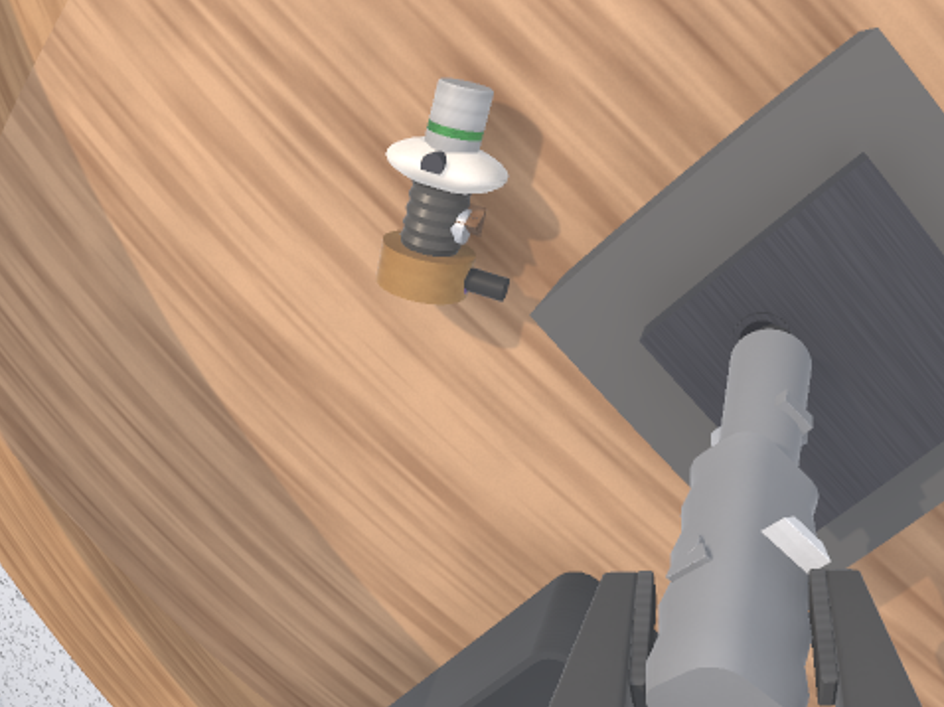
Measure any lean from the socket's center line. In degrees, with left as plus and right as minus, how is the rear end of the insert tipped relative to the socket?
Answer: +5°
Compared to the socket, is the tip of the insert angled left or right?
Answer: Right.
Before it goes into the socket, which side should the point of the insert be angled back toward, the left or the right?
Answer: It should be angled back toward the left.
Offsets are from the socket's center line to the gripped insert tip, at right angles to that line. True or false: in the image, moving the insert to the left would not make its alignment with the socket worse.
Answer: True
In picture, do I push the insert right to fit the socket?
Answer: No
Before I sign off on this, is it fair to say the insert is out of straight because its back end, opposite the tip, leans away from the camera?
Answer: Yes
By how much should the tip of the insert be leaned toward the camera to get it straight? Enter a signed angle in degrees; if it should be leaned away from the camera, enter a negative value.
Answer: -11°
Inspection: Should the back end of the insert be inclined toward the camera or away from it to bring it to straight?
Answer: The back end should be inclined 11° toward the camera.
